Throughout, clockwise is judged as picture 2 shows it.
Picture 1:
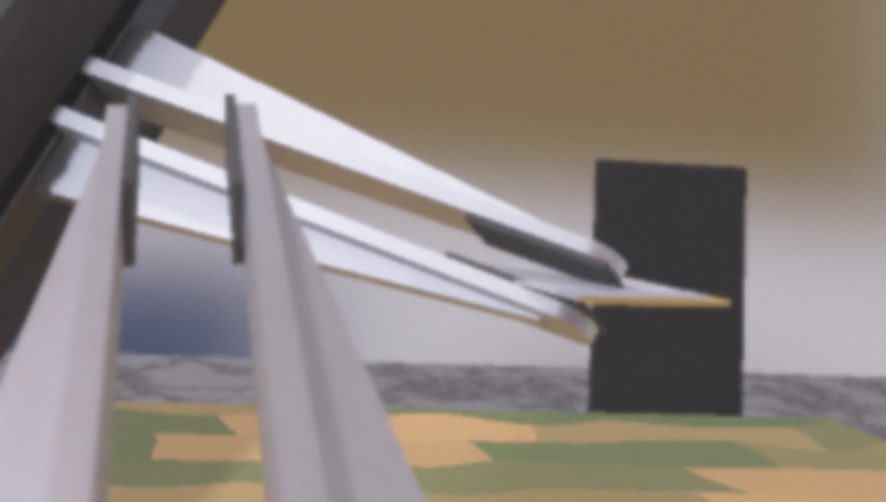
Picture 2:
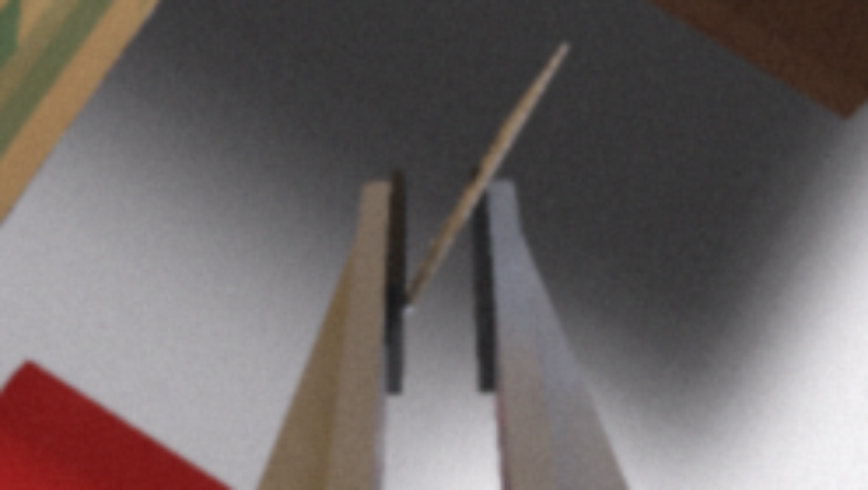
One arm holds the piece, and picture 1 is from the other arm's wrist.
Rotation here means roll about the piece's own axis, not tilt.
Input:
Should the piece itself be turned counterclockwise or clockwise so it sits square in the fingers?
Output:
counterclockwise

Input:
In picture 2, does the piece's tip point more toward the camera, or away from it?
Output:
away

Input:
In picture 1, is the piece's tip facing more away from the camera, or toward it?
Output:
toward
